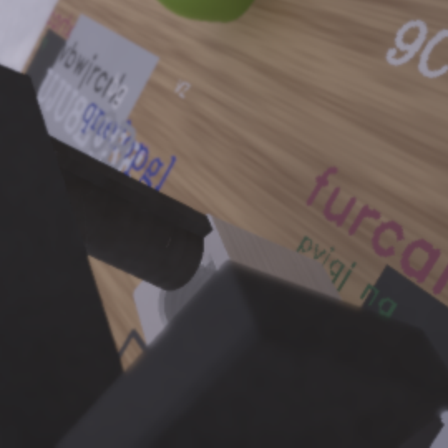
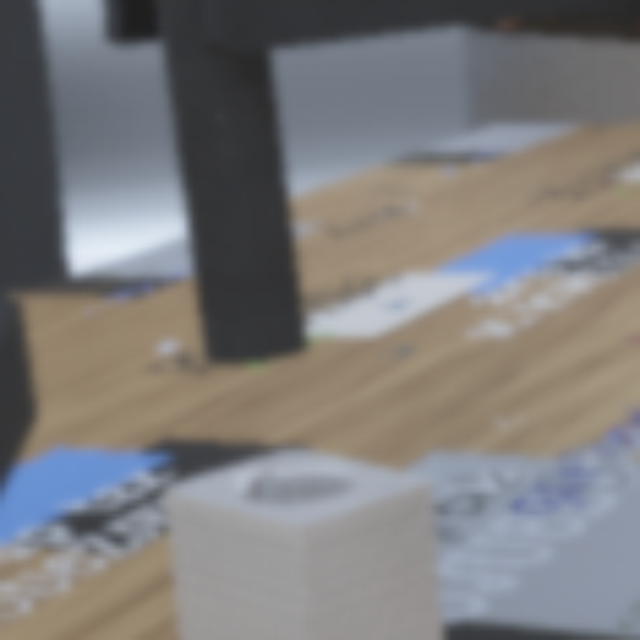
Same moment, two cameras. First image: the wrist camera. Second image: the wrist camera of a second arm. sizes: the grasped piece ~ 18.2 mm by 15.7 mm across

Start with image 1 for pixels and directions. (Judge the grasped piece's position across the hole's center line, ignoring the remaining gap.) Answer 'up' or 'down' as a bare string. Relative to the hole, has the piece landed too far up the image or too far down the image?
up
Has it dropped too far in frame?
No
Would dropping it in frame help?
Yes
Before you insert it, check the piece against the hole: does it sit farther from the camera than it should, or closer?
Closer
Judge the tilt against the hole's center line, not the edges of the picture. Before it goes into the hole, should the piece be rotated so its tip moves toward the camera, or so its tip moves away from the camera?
It should be rotated so its tip moves toward the camera.
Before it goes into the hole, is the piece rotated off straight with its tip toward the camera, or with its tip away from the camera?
It's rotated with its tip away from the camera.
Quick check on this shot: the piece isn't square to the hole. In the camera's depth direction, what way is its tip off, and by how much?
Away from the camera, 2°
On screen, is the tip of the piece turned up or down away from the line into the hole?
down
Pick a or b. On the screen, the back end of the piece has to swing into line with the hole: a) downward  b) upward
a
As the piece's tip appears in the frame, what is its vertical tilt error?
Tip tilted down
